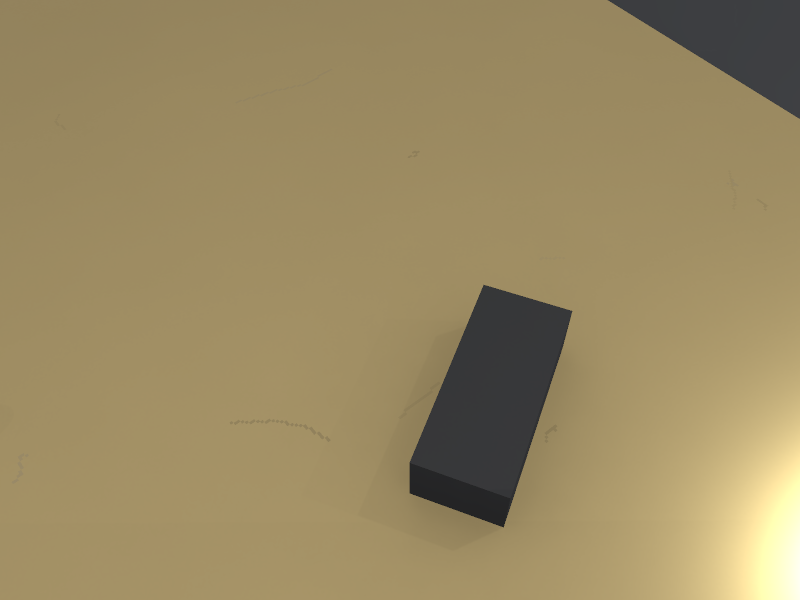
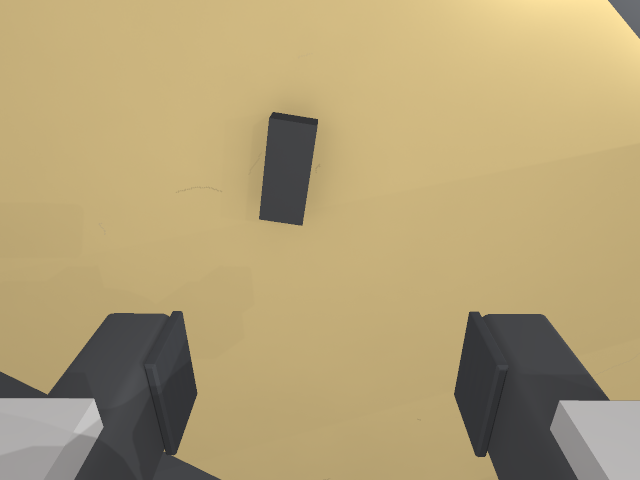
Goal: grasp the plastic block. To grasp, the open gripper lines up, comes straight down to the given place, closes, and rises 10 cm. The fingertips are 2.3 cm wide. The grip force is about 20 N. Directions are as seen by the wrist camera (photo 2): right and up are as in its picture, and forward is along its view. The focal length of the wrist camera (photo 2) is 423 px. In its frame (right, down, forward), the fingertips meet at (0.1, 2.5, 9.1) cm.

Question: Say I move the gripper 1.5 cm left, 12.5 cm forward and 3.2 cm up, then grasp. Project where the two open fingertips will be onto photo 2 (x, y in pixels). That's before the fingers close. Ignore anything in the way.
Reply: (235, 226) and (348, 226)

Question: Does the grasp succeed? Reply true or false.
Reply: true

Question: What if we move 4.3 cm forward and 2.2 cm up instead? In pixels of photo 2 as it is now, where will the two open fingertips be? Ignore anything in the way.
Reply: (232, 247) and (415, 246)

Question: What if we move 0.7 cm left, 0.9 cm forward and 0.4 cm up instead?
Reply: (173, 327) and (418, 327)

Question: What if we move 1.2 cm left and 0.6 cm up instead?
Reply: (137, 325) and (406, 325)

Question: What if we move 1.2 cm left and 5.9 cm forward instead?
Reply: (207, 309) and (371, 309)

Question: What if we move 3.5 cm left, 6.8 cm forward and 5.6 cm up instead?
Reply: (154, 156) and (307, 155)

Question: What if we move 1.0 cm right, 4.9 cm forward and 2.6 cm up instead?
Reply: (265, 235) and (441, 235)
